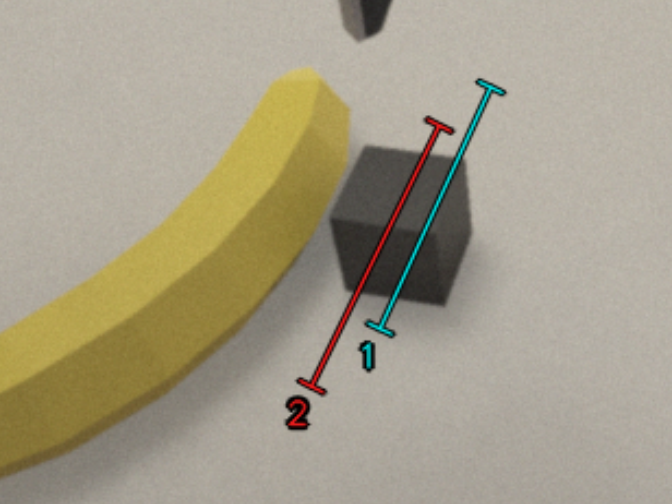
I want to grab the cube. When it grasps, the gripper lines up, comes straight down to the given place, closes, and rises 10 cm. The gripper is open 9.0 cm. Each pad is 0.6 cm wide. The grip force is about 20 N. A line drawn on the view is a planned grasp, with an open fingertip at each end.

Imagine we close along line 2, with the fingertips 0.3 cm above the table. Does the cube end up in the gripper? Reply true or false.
true
